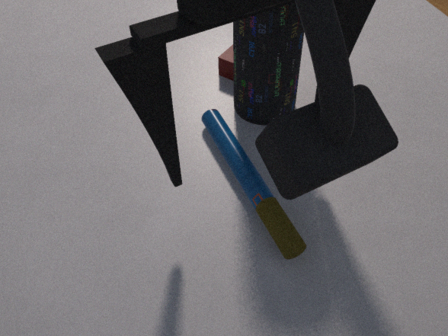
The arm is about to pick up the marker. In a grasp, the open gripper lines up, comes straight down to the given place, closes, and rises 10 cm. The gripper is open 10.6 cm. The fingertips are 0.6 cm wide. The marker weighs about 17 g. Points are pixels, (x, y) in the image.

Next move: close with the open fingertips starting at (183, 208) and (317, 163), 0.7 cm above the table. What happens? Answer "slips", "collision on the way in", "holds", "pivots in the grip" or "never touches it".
holds
